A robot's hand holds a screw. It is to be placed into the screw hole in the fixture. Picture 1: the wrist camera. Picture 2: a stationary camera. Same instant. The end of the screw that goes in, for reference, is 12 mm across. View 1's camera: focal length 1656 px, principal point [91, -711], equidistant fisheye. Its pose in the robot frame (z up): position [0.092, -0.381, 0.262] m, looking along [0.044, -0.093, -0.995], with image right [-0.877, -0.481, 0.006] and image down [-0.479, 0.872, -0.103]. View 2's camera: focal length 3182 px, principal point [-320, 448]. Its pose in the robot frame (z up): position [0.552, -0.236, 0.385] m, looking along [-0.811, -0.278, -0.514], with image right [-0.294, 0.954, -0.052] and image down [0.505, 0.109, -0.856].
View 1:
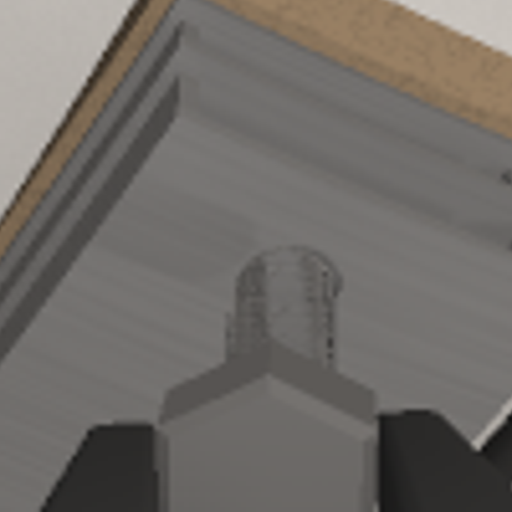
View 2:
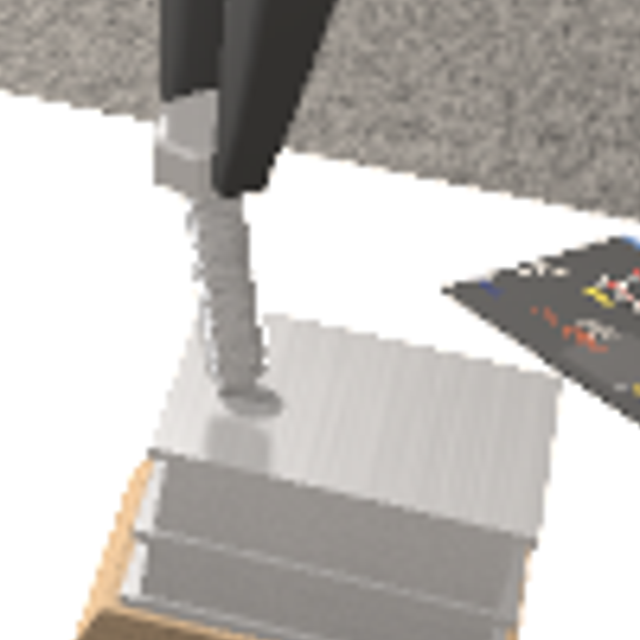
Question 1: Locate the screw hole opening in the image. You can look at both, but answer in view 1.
[289, 285]
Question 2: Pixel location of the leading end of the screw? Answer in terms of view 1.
[284, 291]
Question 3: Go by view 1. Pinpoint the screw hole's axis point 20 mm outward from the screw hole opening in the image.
[296, 382]
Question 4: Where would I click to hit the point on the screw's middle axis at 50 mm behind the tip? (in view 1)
[269, 449]
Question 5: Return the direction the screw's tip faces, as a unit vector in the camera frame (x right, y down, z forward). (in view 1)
[0.14, 0.29, 0.95]
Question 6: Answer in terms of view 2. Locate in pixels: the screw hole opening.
[251, 401]
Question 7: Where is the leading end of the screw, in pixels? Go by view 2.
[236, 369]
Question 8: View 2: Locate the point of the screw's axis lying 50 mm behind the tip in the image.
[210, 160]
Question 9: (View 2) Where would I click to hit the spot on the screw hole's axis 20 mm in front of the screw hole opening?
[271, 311]
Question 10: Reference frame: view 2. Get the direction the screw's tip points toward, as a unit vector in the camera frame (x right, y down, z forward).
[0.21, 0.73, 0.65]
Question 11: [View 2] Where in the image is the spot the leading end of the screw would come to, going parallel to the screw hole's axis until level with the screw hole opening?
[229, 405]
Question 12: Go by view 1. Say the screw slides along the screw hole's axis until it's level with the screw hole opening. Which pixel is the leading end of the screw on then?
[281, 254]
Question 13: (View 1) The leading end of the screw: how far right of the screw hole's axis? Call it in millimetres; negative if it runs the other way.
-0.6
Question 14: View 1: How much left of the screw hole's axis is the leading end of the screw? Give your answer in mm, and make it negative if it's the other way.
0.6
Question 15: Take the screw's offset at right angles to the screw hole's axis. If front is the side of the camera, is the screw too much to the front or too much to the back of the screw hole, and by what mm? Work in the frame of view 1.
Too much to the front, 5.1 mm.
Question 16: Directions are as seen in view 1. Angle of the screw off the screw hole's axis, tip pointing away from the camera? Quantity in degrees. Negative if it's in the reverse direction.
18.5
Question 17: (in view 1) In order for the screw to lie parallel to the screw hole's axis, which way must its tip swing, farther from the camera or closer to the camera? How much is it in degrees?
closer, 18.5°
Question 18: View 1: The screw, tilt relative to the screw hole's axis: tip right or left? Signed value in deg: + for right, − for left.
2.6
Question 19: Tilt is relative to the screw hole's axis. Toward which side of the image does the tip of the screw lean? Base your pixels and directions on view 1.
Right
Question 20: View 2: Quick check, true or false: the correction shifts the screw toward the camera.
False
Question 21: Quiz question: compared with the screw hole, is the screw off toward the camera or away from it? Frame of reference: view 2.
Toward it
